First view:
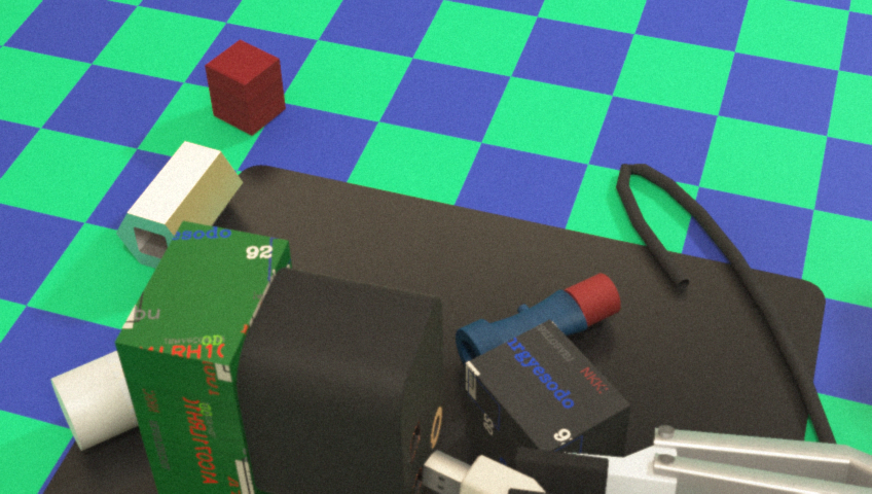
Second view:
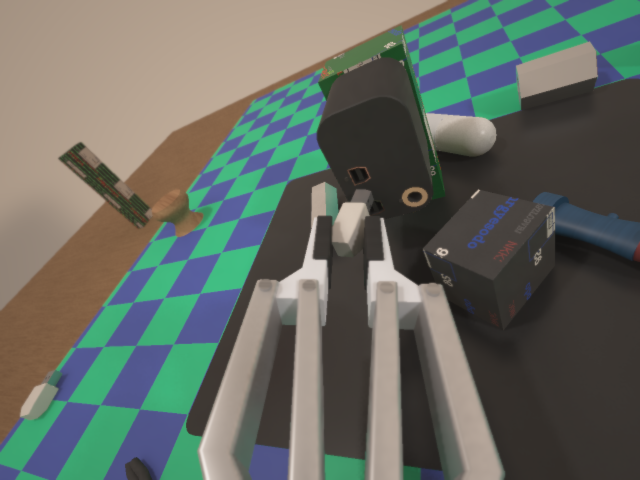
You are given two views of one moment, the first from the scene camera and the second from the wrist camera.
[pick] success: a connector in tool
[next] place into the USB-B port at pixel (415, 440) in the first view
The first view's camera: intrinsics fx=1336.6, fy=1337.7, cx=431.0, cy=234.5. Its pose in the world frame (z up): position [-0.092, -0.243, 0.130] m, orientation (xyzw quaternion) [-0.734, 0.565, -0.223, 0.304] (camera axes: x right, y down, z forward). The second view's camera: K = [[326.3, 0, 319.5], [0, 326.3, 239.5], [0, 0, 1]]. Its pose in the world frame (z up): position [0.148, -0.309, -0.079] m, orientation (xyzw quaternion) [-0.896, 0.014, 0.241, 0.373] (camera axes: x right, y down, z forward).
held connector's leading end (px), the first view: (429, 465)
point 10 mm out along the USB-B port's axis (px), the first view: (451, 448)
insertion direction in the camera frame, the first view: [-0.97, -0.18, 0.19]
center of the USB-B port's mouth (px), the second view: (359, 175)
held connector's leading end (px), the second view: (365, 195)
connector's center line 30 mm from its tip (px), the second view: (345, 242)
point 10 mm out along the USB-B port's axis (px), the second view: (357, 188)
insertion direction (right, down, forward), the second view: [0.15, -0.72, 0.68]
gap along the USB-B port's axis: 3.7 mm
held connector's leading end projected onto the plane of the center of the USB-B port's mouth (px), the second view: (365, 190)
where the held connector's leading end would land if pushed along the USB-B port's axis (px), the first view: (415, 462)
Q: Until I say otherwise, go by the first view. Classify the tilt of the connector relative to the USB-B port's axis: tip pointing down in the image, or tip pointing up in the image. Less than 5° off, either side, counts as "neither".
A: up
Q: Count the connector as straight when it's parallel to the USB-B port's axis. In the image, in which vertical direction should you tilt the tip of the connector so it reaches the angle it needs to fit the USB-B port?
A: Down
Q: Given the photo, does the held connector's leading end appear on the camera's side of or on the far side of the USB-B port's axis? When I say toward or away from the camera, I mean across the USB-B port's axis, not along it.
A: far side
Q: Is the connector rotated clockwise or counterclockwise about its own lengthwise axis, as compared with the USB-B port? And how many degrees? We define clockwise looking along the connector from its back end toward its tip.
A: clockwise, 7.2°
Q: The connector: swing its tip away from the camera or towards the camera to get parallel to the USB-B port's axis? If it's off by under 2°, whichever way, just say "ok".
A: towards
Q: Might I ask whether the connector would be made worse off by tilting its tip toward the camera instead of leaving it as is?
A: No
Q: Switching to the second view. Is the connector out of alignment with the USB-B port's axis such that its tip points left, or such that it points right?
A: right
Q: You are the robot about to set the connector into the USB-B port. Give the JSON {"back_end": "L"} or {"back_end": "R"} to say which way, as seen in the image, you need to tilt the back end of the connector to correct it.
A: {"back_end": "R"}
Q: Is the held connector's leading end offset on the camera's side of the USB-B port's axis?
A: no
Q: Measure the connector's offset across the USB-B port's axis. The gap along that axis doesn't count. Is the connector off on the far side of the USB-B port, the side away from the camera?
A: Yes
